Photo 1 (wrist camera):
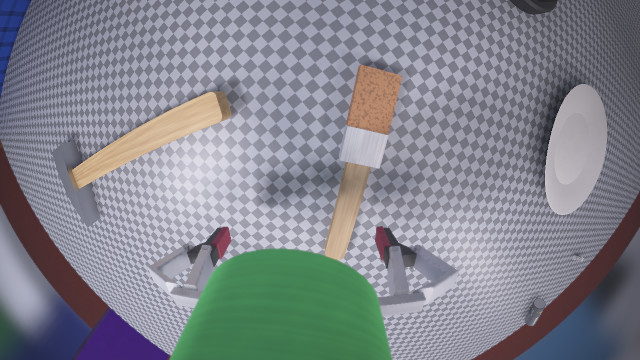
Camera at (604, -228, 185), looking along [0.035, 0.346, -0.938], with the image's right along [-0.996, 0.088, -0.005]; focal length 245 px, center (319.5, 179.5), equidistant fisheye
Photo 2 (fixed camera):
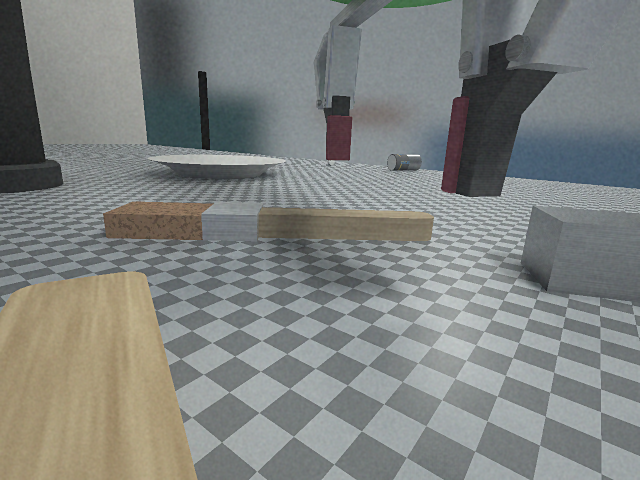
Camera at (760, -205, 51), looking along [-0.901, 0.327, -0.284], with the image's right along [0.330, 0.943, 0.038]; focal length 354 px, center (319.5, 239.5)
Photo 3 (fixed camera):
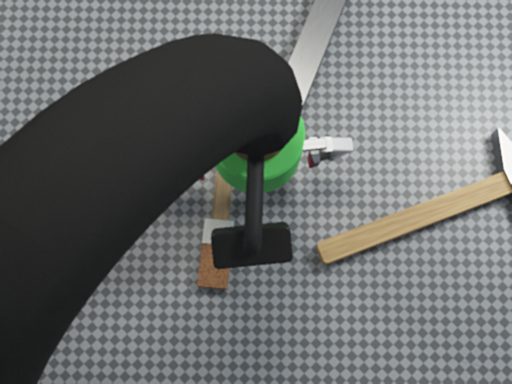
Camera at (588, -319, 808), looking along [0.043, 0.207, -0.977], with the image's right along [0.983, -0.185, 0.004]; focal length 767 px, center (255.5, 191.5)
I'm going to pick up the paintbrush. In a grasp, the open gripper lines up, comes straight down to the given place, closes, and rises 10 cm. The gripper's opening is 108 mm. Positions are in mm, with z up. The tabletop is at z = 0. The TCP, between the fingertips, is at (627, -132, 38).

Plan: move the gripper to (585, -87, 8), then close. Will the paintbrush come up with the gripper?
Yes.

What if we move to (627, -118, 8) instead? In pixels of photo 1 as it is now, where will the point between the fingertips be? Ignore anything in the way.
(305, 230)

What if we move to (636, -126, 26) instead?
(290, 234)
